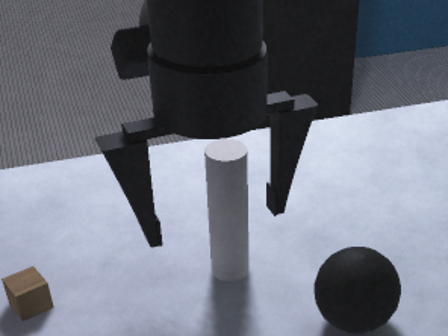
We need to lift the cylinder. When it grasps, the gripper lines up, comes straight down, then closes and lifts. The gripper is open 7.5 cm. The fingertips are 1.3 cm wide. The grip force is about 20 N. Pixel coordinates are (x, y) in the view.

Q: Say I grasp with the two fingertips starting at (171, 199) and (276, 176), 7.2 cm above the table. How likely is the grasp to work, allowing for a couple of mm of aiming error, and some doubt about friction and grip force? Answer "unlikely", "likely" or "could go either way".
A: likely
